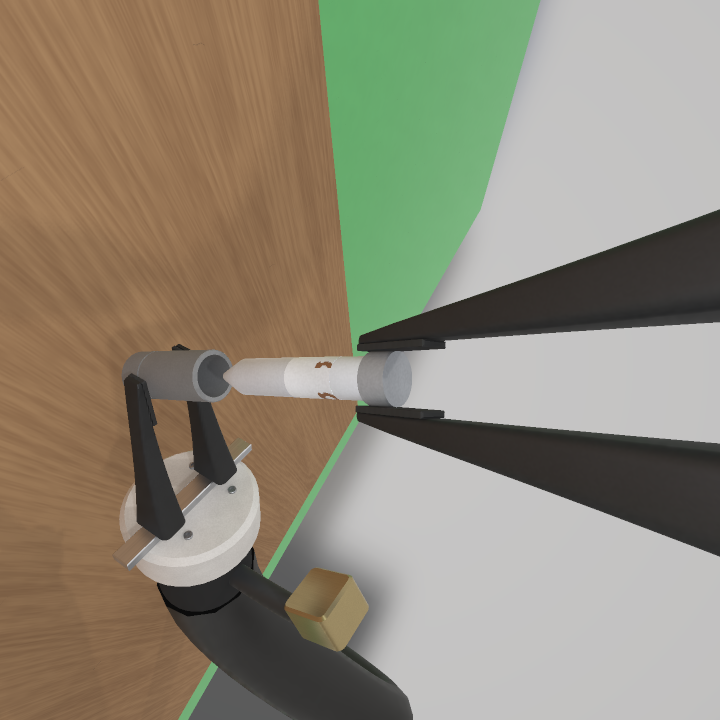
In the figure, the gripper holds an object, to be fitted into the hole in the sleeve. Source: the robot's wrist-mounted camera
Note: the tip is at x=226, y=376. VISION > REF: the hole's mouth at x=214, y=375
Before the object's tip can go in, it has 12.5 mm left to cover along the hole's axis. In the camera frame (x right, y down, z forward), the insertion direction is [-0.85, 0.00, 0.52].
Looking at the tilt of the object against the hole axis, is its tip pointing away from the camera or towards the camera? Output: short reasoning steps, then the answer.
If it were straight, the object would be seen about 43° from end-on
It's seen about 38° from end-on
Its tail end leans 43 - 38 = 5° towards the camera, so its tip points away from the camera
Answer: away
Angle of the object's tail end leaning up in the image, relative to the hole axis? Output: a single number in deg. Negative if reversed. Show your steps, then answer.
Tip at x=226, y=376
50 mm back along its center line: x=328, y=377
If it were straight, that would be at x=336, y=378
The difference has a component of 0.1 px up in the image
At about 3.18 px/mm, that's 0.1 / 3.18 = 0.0 mm
Its tail end leans asin(0.0 / 50) = 0° that way
Answer: 0
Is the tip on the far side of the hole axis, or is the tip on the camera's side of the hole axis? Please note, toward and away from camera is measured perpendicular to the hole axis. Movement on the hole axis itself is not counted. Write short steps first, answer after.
Tip at x=226, y=376, hole at x=214, y=375
Gap along the axis ≈ 12.5 mm
Pushed straight in, it lands at x=203, y=375
Its miss has a component of 10.8 px towards the camera
Scale that way ≈ 2.02 px/mm
Offset = 10.8 / 2.02 = 5.3 mm
Answer: camera's side
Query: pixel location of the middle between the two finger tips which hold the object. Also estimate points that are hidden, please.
x=366, y=378
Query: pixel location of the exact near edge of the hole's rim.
x=197, y=375
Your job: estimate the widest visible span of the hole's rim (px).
43
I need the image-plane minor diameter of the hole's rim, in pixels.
33
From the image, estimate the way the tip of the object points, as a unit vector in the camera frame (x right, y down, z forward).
[-0.80, 0.01, 0.59]
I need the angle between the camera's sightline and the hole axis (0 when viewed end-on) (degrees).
41
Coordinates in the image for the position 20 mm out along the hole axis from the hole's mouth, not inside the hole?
x=251, y=376
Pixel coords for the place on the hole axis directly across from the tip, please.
x=237, y=376
